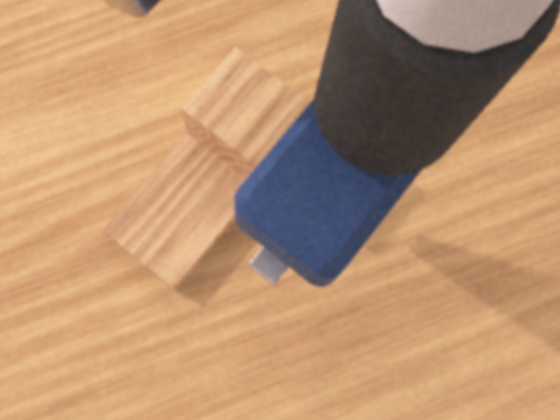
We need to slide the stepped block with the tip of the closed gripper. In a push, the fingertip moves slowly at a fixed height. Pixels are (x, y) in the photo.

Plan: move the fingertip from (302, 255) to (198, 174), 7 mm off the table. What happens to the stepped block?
It slides, and turns clockwise by about 35° (seen from above).
